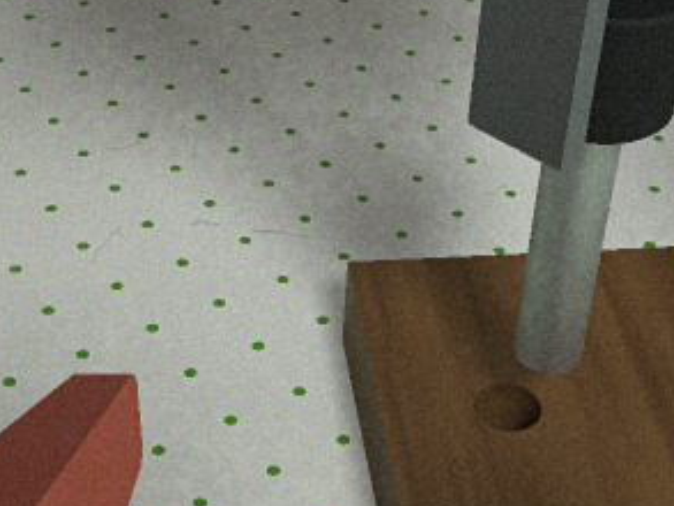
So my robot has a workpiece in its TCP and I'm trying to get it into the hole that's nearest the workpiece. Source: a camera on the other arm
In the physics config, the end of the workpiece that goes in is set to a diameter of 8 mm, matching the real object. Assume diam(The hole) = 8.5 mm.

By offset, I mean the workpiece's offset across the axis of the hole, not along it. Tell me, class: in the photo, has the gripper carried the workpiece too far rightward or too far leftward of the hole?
It has carried it too far rightward.

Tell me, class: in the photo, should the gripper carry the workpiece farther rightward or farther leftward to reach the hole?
It should carry it farther leftward.

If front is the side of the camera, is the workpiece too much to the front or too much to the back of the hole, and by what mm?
Too much to the front, 2 mm.

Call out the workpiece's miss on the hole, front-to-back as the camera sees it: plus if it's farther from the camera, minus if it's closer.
-2 mm

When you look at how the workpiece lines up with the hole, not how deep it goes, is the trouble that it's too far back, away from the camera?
No
